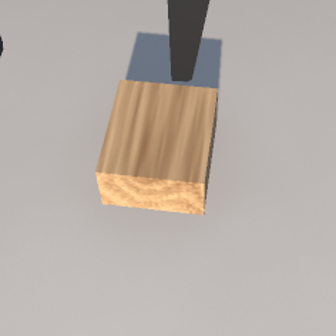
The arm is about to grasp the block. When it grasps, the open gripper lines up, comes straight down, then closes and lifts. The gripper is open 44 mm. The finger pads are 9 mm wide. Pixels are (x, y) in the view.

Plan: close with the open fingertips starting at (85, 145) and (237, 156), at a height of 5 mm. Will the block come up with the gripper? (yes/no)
yes
